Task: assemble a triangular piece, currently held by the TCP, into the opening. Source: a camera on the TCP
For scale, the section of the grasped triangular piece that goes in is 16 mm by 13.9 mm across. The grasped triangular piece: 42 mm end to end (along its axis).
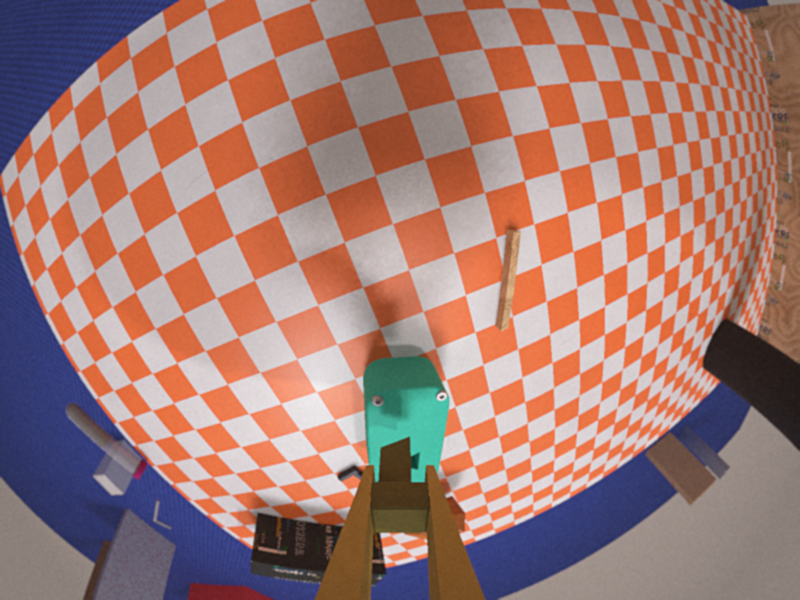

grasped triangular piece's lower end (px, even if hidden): (399, 446)
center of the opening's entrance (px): (410, 462)
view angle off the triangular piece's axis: 48°
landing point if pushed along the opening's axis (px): (395, 425)

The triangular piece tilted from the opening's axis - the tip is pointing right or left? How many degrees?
right, 9°

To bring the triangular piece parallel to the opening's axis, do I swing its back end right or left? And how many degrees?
right, 9°

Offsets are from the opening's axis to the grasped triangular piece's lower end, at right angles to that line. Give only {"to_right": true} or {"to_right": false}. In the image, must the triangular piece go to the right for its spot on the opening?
{"to_right": true}

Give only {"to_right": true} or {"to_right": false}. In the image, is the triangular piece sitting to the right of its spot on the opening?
{"to_right": false}

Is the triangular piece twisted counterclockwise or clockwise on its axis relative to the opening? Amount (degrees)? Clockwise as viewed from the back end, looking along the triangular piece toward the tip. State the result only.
counterclockwise, 2°

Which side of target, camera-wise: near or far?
Near.
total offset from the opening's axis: 33.1 mm
